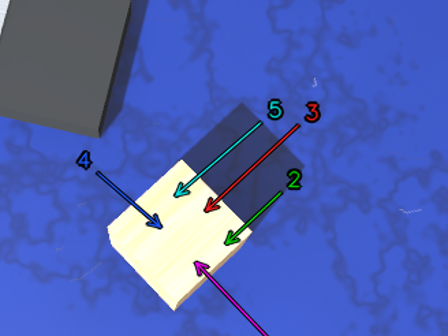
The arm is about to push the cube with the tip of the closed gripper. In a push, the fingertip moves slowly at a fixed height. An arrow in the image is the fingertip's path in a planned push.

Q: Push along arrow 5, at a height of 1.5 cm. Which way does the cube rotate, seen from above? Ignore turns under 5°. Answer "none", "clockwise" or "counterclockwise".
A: counterclockwise
